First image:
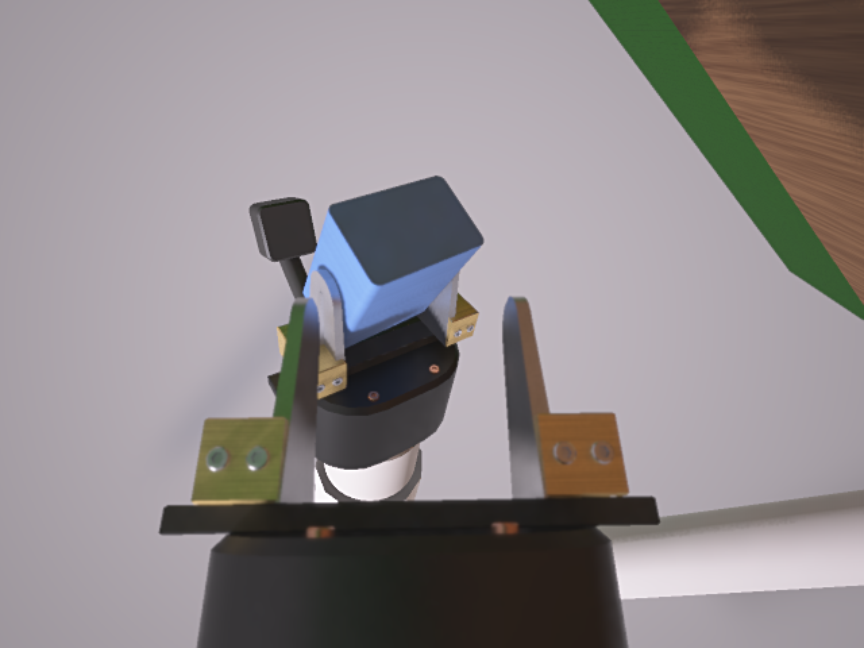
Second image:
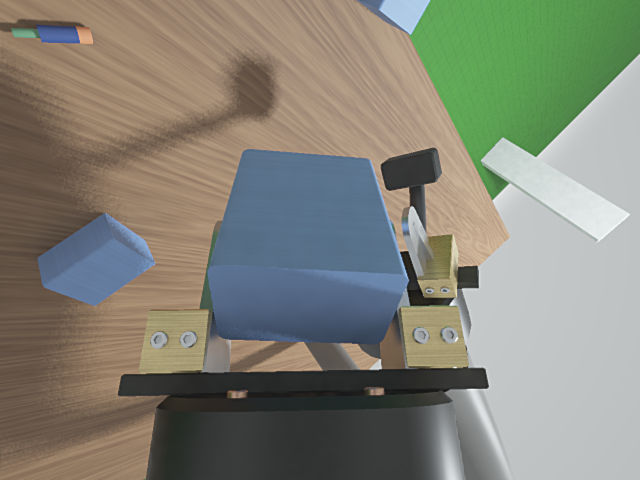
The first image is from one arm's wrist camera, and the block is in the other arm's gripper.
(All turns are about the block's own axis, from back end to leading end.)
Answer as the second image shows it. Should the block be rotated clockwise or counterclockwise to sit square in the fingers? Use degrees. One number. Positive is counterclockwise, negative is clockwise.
5
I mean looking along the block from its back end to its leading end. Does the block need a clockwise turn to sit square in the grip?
No
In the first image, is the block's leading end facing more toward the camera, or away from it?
Toward
